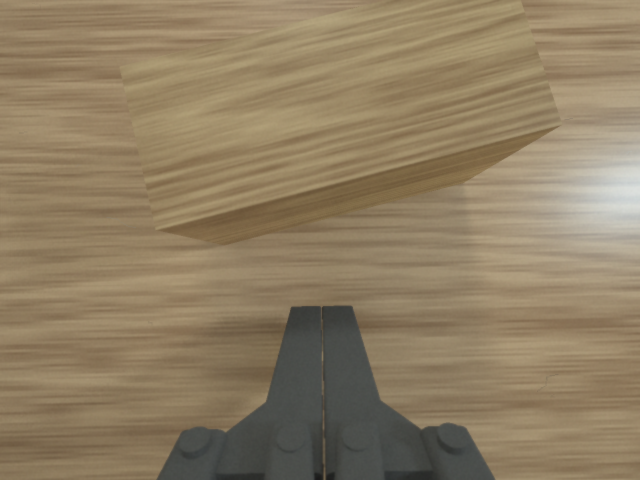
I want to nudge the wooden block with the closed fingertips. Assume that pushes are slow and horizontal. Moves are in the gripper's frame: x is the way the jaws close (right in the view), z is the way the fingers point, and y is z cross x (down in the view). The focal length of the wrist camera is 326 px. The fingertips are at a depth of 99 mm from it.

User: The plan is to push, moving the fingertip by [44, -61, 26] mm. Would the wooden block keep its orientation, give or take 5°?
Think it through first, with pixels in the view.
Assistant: The push goes from [322, 334] to [457, 118].
In the view, it goes mostly up.
The center of mass is at [334, 139]. Projected to the push's height, it's at [332, 151].
The push's line passes right of the center of mass.
Pushing up, right of the center of mass, turns it counterclockwise.
Answer: No.

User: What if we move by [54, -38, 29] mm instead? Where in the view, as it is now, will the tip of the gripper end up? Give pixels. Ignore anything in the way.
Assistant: [474, 191]
